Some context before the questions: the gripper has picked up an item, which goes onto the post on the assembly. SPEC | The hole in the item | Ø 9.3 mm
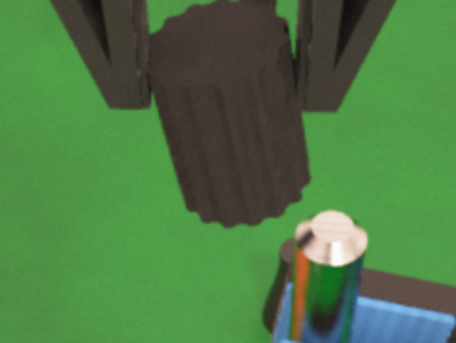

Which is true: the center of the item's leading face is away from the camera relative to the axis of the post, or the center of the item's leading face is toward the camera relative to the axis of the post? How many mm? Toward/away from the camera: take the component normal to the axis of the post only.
away, 4.7 mm
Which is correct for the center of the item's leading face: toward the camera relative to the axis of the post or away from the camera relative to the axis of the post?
away
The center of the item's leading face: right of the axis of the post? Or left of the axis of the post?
left
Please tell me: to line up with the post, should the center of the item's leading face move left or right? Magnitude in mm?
right, 11.1 mm
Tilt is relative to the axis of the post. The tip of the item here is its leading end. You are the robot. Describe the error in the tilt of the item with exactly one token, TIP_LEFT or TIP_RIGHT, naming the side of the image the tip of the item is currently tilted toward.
TIP_RIGHT
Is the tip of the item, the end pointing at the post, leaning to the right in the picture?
Yes
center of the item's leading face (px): [245, 182]
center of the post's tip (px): [332, 226]
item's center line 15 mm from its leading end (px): [221, 71]
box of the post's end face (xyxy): [311, 211, 353, 242]
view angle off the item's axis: 52 degrees
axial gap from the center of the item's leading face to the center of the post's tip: 1.8 mm
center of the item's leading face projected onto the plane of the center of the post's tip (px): [245, 193]
